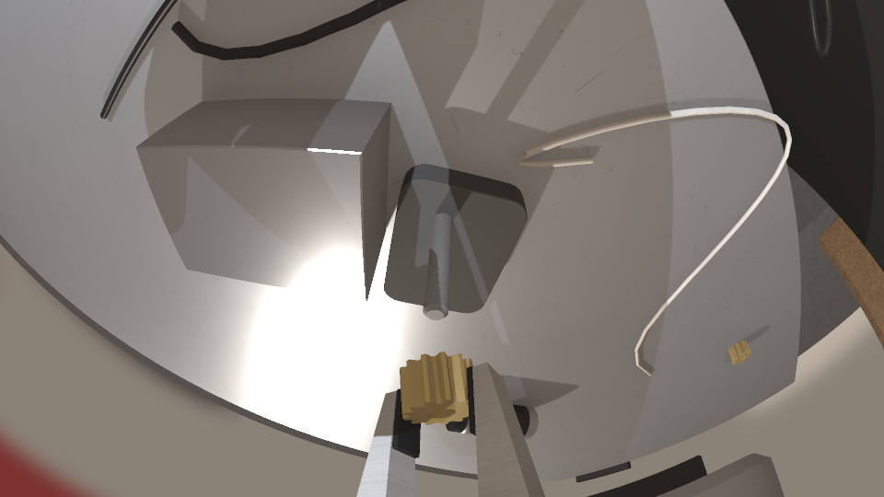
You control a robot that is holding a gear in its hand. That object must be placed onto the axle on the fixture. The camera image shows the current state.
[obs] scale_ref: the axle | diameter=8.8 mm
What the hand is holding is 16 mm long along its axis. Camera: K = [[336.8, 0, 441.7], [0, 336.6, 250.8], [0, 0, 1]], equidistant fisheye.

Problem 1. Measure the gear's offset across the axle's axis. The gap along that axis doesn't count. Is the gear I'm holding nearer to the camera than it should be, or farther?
It's farther than it should be.

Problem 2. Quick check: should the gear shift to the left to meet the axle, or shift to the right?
It should shift to the left.

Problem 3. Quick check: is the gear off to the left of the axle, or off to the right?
It's off to the right.

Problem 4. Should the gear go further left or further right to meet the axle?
left

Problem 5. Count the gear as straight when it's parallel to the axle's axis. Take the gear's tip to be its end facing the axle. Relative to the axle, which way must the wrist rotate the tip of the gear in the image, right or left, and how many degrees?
Right, 9 degrees
